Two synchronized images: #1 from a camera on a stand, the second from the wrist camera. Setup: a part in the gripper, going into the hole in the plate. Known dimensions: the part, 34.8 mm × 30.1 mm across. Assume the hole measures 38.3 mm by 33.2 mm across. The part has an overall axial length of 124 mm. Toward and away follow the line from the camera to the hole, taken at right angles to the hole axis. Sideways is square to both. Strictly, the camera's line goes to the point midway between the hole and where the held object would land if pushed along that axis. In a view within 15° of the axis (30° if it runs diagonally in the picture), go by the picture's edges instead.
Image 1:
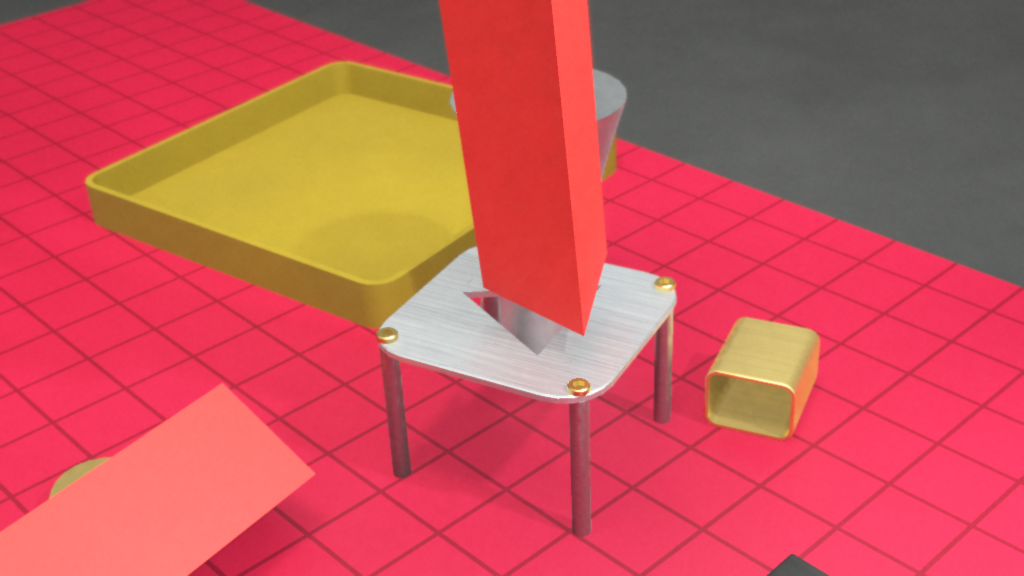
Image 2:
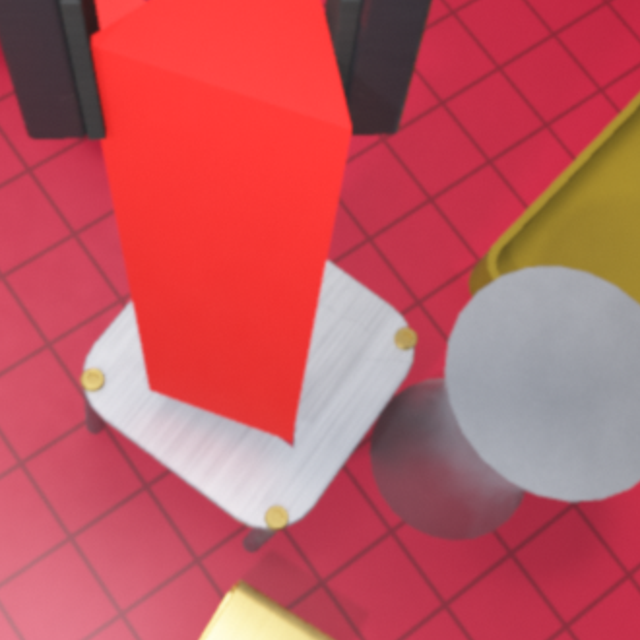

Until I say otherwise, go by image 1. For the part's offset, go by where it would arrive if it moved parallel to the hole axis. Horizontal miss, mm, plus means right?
6.5 mm

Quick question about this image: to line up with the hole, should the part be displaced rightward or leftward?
It should be displaced leftward.

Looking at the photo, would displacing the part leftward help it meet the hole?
Yes

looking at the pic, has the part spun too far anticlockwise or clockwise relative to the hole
anticlockwise

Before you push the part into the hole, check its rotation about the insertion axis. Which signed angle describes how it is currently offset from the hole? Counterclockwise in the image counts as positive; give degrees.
+15°

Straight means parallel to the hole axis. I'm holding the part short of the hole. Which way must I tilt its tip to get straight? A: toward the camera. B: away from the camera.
A

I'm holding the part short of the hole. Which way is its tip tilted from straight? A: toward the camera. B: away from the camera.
B

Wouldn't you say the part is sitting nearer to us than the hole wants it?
Yes

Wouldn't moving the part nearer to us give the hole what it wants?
No

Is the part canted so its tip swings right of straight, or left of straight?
Right

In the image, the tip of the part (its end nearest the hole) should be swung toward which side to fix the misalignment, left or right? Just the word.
left

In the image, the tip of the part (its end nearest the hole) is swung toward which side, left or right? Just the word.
right
